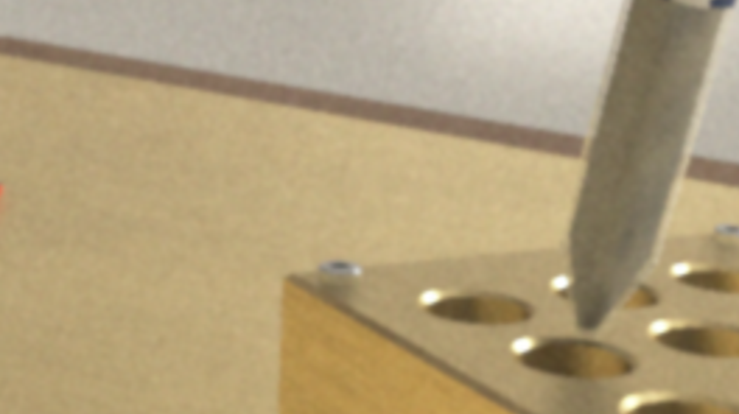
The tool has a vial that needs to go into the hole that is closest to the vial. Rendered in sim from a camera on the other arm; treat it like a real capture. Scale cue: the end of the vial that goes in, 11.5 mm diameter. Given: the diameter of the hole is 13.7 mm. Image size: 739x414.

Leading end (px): [585, 332]
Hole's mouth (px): [574, 357]
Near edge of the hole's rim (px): [572, 375]
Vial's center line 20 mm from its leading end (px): [630, 170]
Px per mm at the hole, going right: 8.6
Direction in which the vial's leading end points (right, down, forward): [-0.19, 0.83, 0.52]
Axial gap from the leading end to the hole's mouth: 0.14 cm
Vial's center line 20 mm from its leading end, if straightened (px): [605, 162]
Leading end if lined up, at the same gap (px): [575, 345]
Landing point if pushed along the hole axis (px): [583, 343]
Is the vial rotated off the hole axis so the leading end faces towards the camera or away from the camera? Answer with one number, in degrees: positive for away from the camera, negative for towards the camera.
5.0
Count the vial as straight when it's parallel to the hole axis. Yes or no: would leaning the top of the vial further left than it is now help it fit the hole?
yes
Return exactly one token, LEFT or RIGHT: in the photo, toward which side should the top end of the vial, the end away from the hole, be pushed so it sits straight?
LEFT
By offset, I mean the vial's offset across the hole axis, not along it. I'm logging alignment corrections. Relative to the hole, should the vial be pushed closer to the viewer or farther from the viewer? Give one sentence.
It should be pushed closer to the viewer.
